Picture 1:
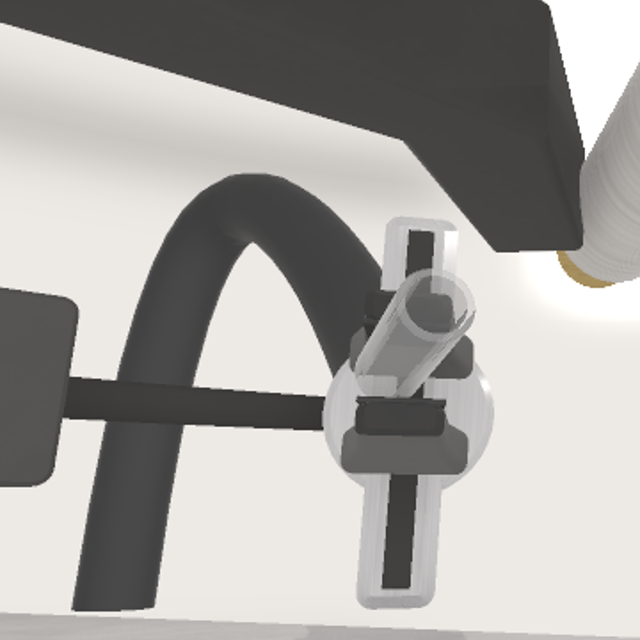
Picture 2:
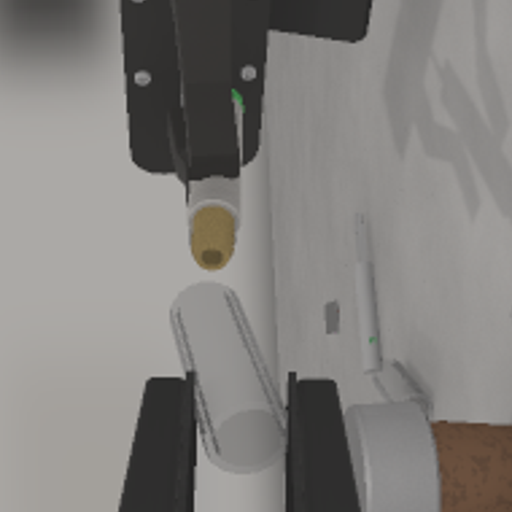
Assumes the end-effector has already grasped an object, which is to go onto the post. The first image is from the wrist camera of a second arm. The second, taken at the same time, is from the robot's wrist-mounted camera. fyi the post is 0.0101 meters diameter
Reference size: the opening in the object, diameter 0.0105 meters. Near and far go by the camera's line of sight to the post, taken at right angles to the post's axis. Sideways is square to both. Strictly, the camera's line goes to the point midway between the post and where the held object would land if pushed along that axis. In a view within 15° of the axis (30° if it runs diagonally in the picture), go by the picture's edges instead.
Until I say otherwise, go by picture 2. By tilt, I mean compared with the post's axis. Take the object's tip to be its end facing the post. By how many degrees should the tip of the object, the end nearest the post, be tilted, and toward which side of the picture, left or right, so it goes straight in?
11° to the right

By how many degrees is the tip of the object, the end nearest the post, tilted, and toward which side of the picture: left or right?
11° to the left

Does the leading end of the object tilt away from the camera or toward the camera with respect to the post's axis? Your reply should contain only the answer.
away

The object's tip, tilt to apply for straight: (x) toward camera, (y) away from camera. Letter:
x

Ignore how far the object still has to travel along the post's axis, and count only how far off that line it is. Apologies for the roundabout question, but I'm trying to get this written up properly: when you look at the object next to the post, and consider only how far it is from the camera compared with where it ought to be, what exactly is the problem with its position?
It's too close to the camera

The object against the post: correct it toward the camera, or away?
away
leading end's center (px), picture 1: [436, 304]
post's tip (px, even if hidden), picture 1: [591, 255]
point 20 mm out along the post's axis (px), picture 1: [565, 285]
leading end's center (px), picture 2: [205, 313]
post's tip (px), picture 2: [211, 257]
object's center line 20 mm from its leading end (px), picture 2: [225, 371]
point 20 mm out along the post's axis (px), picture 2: [208, 315]
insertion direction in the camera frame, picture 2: [0.01, -0.53, 0.85]
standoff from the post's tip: 40.4 mm
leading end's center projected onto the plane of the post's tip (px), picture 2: [212, 190]
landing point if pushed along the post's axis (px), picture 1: [444, 246]

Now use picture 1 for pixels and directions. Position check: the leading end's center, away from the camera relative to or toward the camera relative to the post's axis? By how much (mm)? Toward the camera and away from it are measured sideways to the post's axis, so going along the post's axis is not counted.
7.1 mm toward

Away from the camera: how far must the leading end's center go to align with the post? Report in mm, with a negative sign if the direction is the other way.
+7.1

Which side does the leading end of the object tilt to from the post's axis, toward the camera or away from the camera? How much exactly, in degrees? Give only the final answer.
16 degrees away

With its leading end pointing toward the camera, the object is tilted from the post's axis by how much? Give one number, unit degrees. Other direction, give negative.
-16
